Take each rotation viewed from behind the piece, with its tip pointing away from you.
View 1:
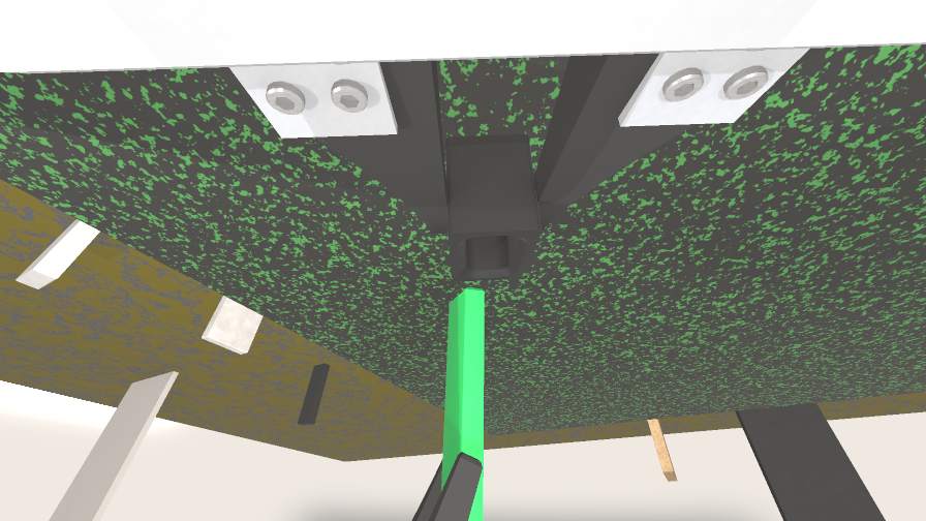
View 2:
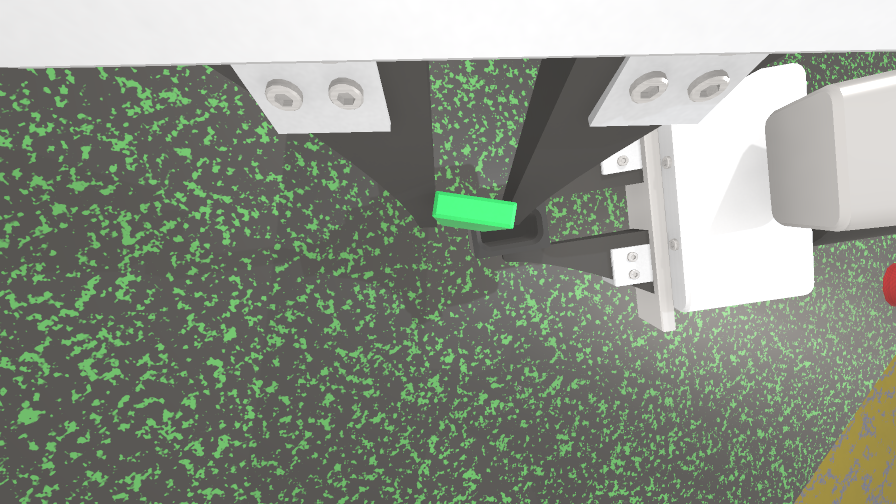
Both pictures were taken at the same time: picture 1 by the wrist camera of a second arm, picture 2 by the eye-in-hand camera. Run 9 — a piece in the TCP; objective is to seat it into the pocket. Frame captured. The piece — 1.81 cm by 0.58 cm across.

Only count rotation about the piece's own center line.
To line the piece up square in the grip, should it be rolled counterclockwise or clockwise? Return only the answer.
counterclockwise
